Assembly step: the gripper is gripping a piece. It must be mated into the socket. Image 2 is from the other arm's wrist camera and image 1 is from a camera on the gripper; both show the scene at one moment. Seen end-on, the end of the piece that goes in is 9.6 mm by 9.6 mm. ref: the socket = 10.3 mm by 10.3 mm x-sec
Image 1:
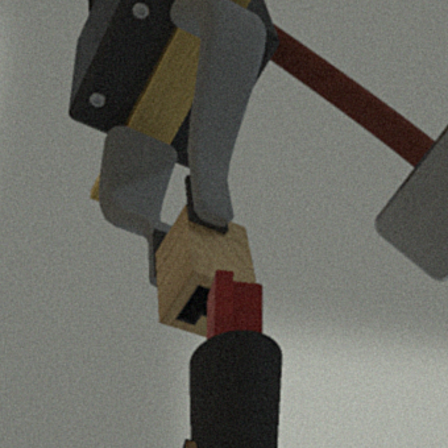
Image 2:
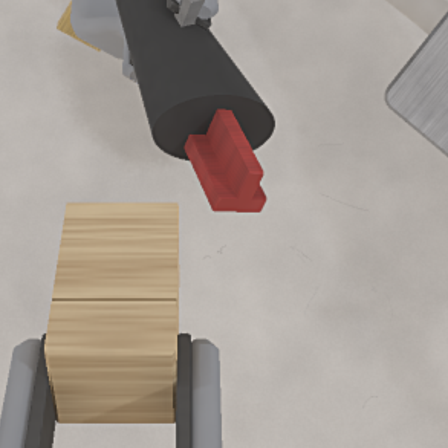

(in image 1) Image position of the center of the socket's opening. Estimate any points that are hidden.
(208,309)

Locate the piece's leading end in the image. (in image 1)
(236,285)

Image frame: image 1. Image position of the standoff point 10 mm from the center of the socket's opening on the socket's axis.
(212,340)

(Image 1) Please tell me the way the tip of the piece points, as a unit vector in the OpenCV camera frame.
[-0.02, -0.83, 0.55]

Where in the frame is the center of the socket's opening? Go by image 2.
(125,238)

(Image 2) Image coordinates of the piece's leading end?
(247,193)

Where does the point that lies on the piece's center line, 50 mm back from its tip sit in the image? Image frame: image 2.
(164,28)

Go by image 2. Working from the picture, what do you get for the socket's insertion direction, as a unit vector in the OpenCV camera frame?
[0.00, 0.62, -0.79]

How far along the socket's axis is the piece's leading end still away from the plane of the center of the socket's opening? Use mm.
15.8 mm

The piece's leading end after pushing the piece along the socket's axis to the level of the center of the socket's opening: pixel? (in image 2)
(252,264)

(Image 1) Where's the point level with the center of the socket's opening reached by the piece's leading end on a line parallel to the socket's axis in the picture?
(228,236)

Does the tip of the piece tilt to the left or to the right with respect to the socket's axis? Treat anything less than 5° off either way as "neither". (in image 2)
right

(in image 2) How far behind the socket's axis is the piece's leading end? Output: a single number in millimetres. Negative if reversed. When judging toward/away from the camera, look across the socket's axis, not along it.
5.9

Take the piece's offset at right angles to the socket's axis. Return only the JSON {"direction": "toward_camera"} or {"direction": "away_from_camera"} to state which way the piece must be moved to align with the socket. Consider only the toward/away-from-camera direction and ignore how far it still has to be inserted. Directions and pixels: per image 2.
{"direction": "toward_camera"}

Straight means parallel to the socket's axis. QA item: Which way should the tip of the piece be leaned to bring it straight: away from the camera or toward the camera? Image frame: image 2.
The tip should be leaned 2.2° toward the camera.

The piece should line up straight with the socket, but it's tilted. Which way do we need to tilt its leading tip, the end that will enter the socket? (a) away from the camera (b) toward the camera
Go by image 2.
b

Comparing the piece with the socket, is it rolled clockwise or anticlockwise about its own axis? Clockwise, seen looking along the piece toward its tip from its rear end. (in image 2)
anticlockwise

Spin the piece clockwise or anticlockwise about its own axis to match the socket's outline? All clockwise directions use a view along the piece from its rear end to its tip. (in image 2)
clockwise
